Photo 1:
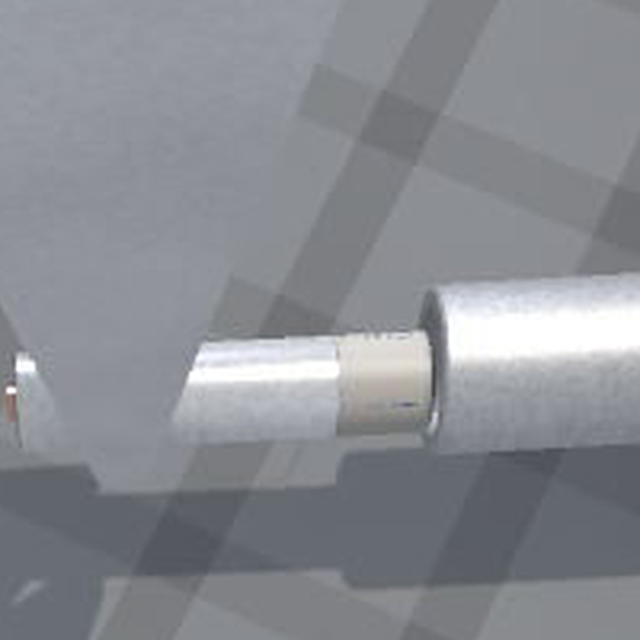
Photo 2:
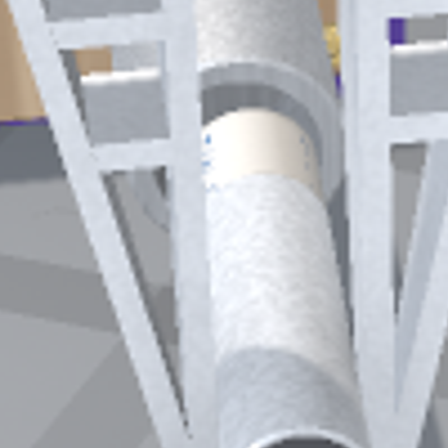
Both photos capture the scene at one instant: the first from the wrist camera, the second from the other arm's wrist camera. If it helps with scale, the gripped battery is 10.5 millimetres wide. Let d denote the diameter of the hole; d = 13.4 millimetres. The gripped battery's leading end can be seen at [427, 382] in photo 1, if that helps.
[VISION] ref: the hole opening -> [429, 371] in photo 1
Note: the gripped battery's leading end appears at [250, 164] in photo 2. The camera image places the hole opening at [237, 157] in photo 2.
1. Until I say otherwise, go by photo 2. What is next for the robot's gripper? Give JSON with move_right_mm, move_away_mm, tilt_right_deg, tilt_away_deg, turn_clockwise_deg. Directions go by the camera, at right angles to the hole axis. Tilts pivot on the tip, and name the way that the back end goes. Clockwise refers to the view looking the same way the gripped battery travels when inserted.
{"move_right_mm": -0.8, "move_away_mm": -0.7, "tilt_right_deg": 1, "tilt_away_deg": -1, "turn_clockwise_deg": 0}
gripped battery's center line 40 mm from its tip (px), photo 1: [55, 400]
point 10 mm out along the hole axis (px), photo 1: [336, 376]
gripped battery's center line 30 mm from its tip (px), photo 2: [284, 380]
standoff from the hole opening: 0.2 mm
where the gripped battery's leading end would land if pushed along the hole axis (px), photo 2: [249, 163]
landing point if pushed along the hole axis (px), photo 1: [429, 382]
